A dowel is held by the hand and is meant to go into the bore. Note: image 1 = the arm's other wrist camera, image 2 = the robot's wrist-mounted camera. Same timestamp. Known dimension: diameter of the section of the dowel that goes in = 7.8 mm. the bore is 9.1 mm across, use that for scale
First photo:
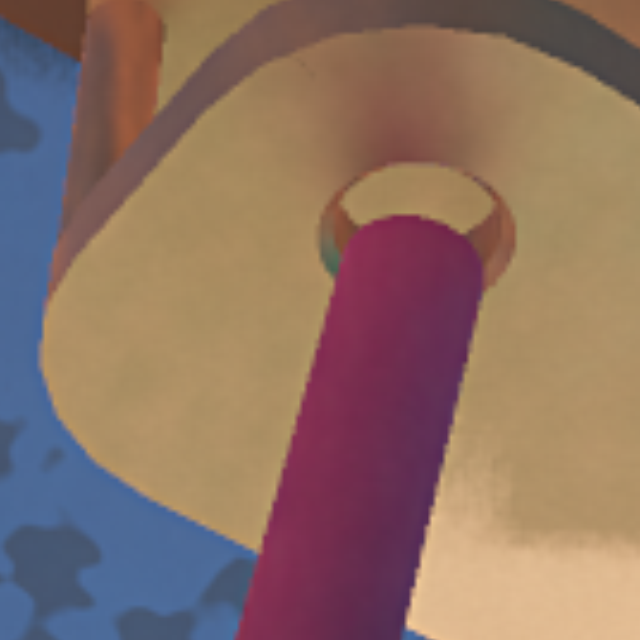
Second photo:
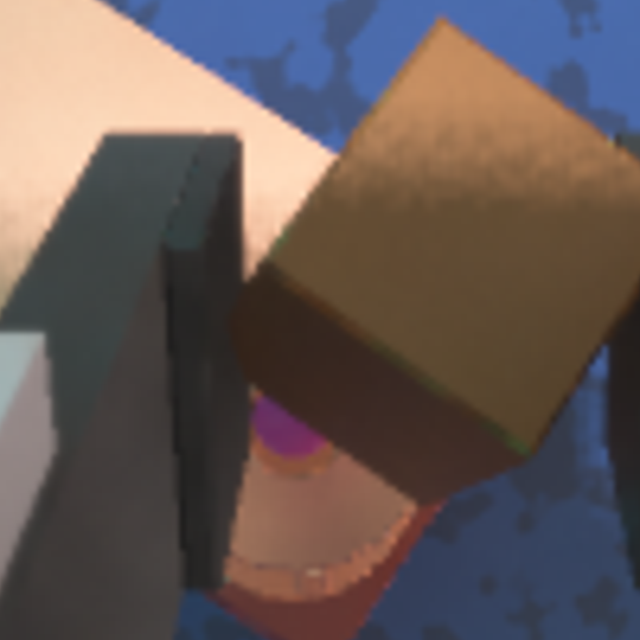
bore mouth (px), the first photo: (416, 239)
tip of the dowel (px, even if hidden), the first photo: (414, 266)
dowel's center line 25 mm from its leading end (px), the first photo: (328, 603)
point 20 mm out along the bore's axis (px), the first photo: (406, 520)
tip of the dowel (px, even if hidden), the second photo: (292, 419)
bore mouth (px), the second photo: (292, 427)
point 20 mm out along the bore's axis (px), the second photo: (291, 384)
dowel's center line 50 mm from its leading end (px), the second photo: (394, 320)
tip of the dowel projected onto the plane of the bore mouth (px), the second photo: (292, 422)
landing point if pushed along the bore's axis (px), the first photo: (415, 245)
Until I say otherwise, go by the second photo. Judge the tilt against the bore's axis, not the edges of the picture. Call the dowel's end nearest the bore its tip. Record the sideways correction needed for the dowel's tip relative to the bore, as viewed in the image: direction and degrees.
Right, 8°
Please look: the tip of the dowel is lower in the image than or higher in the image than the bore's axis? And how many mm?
0 mm
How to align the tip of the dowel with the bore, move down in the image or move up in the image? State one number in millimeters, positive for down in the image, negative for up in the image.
0
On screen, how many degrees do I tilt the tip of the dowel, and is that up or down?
3°, down
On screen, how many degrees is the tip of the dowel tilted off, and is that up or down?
3°, up
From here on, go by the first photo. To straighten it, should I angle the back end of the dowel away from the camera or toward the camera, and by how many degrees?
Away from the camera, 3 degrees
